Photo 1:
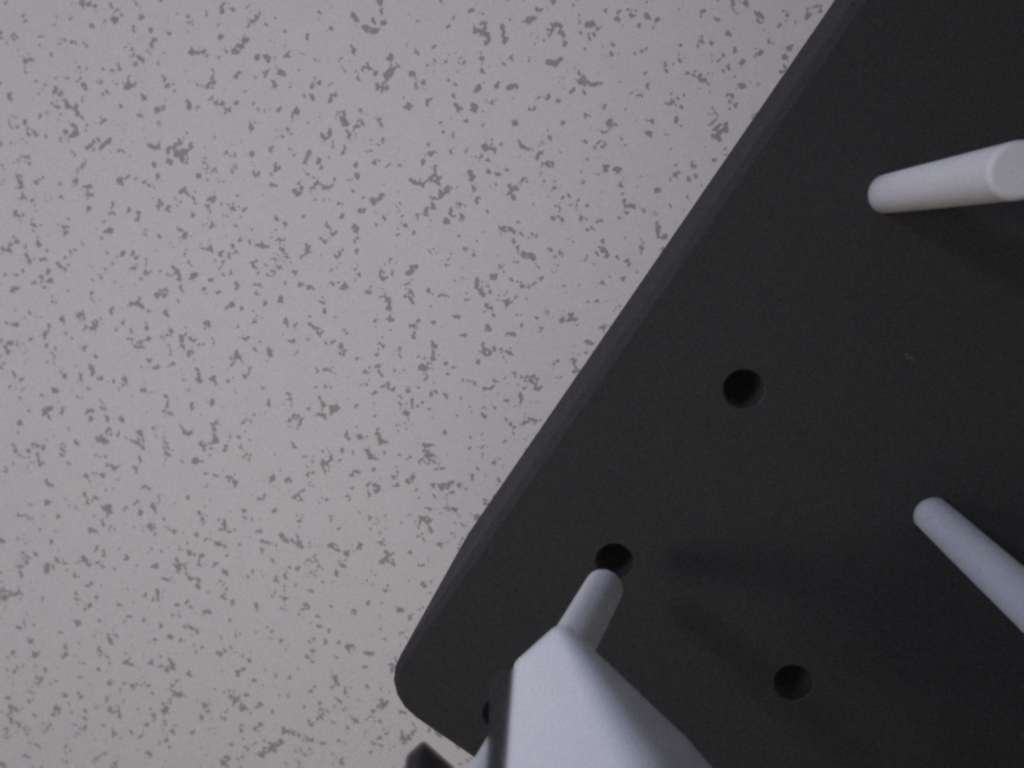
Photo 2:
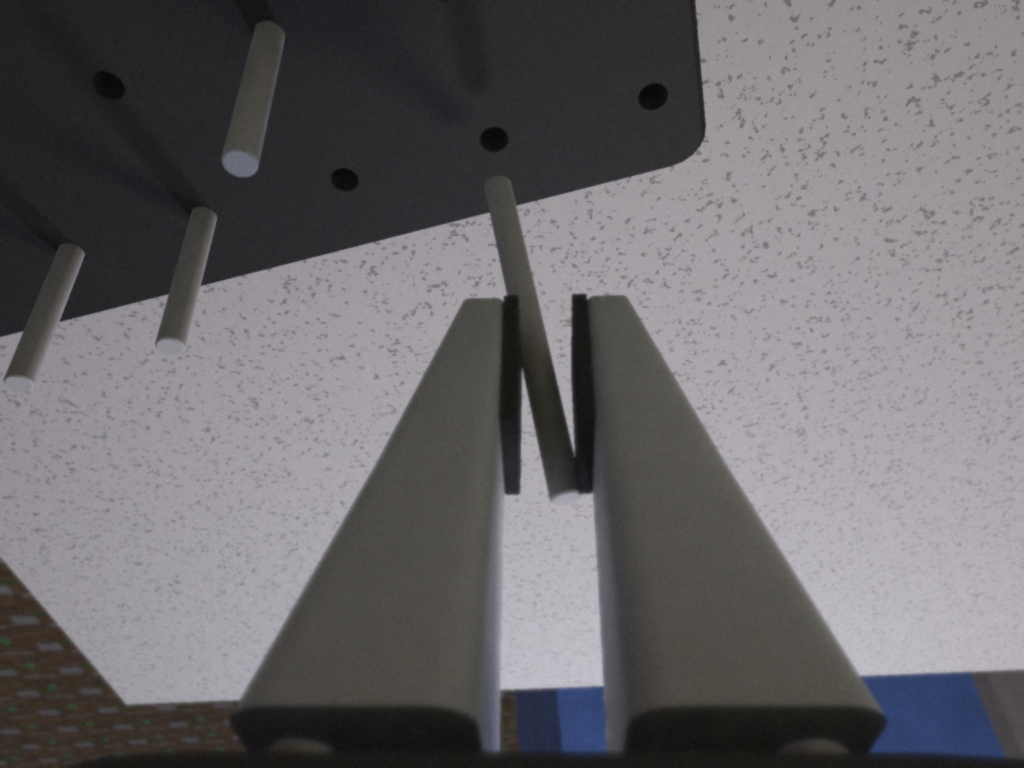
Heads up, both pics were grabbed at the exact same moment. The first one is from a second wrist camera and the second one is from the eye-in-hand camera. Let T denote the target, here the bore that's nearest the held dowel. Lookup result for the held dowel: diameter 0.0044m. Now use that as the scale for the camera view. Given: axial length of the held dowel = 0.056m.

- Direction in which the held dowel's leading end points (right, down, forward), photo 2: [-0.17, -0.85, 0.50]

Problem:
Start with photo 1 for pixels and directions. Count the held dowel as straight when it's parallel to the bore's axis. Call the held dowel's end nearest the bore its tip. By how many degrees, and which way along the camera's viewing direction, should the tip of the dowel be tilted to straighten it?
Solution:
2° toward the camera

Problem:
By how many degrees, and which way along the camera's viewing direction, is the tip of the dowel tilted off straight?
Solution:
2° away from the camera

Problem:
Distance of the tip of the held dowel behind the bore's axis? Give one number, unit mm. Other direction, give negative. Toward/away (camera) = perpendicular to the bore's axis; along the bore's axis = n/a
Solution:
-1.1

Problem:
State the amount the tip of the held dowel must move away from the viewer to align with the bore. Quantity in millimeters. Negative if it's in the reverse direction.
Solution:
1.1
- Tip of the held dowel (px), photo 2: (497, 184)

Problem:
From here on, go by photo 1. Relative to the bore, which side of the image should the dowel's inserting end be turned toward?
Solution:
Left
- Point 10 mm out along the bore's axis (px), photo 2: (497, 175)
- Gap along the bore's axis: 10.3 mm
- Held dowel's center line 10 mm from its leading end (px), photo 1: (585, 622)
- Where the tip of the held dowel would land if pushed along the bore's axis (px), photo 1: (607, 553)
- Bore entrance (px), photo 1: (614, 561)
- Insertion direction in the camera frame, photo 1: [0.14, -0.17, 0.97]
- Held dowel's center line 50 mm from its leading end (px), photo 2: (557, 456)
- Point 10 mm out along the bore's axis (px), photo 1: (613, 595)
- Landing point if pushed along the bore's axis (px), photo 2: (494, 147)
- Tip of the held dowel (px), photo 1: (604, 586)
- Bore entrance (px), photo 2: (493, 139)

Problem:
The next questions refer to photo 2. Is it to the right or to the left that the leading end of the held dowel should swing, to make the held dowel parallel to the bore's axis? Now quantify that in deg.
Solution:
Right, 5 deg
